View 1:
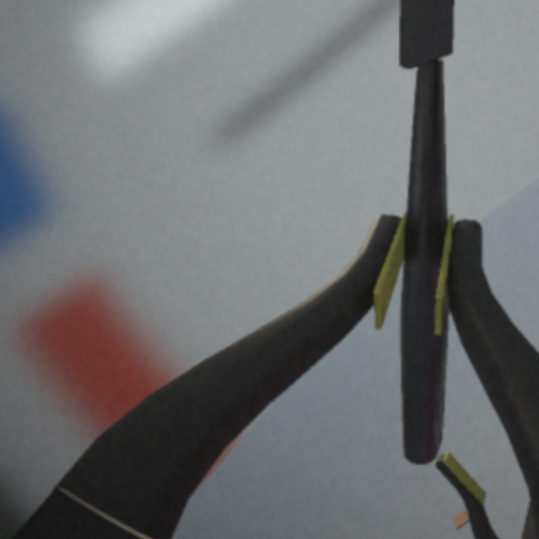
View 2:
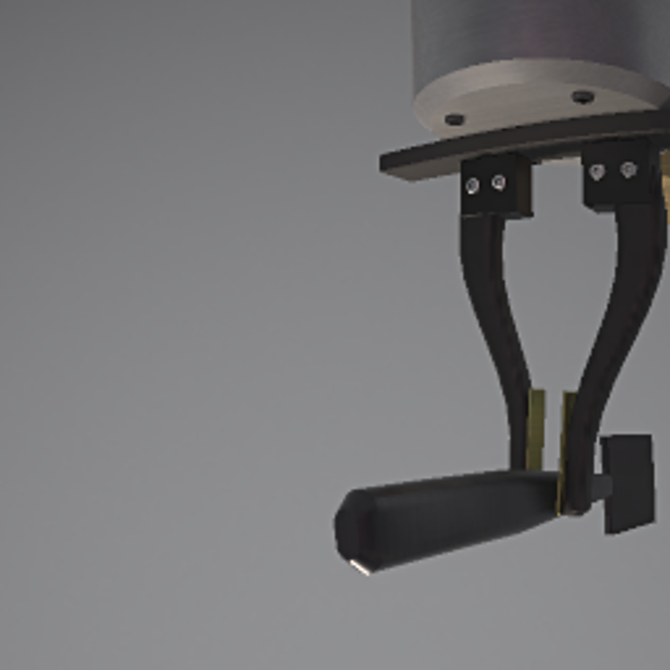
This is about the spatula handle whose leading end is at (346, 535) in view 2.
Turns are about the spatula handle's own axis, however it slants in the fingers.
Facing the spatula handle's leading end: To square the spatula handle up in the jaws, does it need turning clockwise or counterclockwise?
Clockwise
